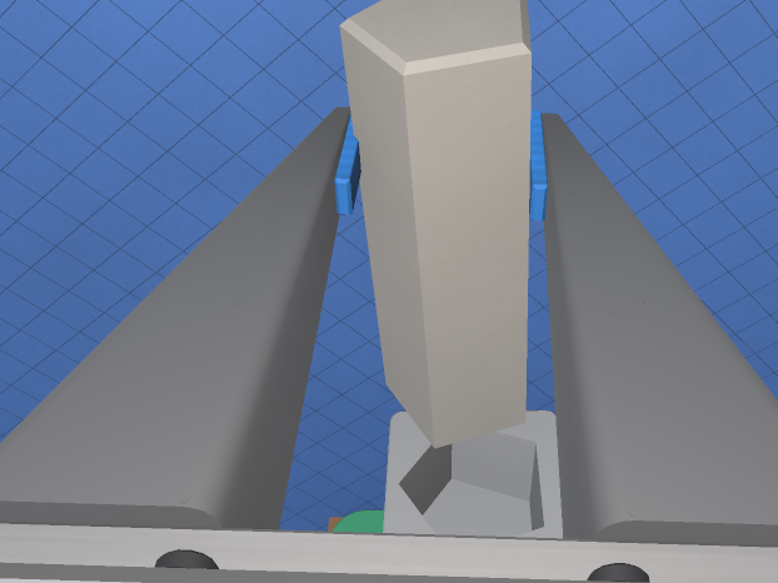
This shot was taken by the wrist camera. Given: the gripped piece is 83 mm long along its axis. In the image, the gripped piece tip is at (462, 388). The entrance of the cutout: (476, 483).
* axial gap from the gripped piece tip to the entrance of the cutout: 17.1 mm
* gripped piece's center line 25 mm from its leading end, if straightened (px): (464, 300)
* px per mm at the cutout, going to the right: 4.9

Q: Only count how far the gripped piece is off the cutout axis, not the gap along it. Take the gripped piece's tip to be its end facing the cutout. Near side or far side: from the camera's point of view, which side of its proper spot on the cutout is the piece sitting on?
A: Far side

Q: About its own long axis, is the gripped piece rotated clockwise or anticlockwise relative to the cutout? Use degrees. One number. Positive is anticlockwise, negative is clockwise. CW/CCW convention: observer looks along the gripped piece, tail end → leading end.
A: -2

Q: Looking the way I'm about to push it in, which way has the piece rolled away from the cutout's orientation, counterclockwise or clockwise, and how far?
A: Clockwise, 2°.

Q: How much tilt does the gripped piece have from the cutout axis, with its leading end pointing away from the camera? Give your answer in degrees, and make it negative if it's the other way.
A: 0

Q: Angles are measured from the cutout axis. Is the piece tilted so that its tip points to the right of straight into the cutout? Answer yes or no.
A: yes

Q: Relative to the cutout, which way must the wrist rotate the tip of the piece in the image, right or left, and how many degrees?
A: Left, 3 degrees
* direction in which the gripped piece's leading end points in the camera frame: [0.03, 0.83, 0.56]
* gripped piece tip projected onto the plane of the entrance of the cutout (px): (461, 440)
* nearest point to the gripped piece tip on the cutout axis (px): (479, 430)
